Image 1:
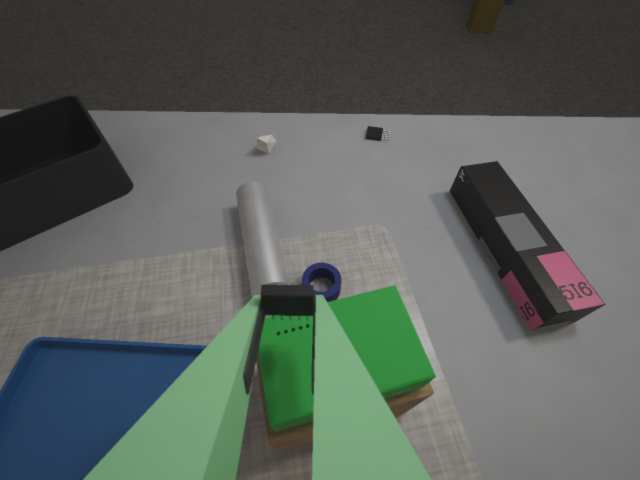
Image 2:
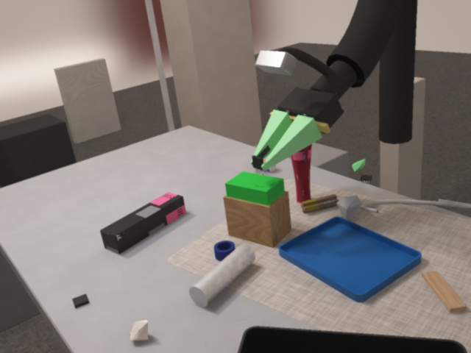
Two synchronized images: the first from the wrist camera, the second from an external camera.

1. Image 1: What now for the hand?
Roll the held plug 14.9° counterclockwise, as seen from its back end. Move the held plug 2.1 mm away from the camera. Then guide it straight in.
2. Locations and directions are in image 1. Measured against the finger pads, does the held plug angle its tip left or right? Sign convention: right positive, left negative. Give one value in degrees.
-1.5
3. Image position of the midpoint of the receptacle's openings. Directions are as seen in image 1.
(293, 329)
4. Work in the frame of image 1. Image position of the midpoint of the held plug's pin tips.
(290, 319)
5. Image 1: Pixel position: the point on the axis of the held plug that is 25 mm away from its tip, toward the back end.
(287, 291)
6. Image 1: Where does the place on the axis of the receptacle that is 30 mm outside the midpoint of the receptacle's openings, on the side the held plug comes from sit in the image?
(287, 302)
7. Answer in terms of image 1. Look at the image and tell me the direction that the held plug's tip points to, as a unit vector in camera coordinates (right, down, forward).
[-0.03, 0.58, 0.81]
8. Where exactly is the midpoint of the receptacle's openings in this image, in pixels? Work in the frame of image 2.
(259, 186)
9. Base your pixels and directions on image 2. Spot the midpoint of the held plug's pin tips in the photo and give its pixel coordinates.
(259, 174)
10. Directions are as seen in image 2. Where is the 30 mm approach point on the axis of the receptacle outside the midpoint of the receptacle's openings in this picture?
(257, 167)
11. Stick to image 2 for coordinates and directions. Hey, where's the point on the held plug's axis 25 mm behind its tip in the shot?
(257, 157)
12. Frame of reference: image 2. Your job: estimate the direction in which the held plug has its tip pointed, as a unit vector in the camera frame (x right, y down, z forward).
[0.14, 0.91, 0.39]
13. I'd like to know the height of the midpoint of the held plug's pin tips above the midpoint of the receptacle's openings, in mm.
18.1 mm
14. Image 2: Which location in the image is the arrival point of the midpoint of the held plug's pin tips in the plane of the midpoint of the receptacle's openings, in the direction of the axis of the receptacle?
(260, 185)
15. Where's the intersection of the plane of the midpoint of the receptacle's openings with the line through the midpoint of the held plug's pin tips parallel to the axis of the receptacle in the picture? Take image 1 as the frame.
(293, 333)
